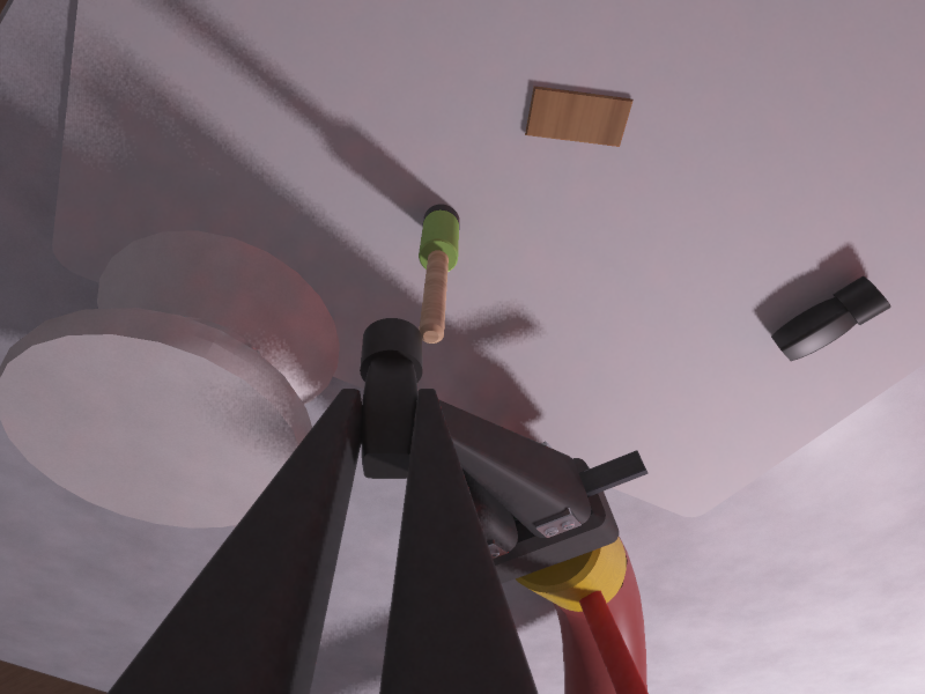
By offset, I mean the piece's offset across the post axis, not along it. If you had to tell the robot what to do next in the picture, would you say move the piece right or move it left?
I'd say move it right.

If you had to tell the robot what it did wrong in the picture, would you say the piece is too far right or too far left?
I'd say it's too far left.

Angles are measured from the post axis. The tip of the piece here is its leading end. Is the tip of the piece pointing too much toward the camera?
Yes

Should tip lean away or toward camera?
away

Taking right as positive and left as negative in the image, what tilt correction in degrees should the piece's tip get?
5°

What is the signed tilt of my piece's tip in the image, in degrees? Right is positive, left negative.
-5°

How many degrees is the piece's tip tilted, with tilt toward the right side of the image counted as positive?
-5°
